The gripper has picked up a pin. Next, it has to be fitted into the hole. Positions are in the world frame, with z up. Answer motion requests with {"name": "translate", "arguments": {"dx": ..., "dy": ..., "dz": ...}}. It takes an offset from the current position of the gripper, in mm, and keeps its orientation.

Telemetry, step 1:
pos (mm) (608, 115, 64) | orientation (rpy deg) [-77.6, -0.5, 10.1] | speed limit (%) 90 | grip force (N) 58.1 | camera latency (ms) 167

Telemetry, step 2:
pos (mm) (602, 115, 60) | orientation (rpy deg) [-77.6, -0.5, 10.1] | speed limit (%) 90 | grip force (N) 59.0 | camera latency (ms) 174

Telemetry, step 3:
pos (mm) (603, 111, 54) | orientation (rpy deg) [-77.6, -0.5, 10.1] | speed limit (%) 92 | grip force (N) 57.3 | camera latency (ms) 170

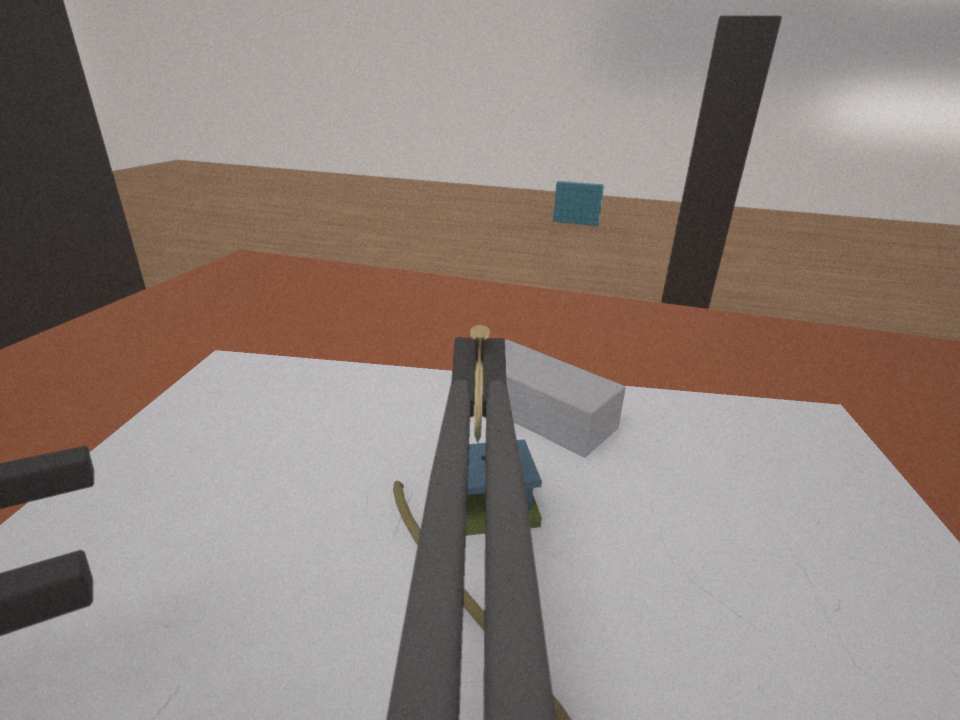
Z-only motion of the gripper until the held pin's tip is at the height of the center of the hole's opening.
{"name": "translate", "arguments": {"dx": 0, "dy": 0, "dz": -13}}

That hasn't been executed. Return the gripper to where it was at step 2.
{"name": "translate", "arguments": {"dx": -1, "dy": 4, "dz": 6}}
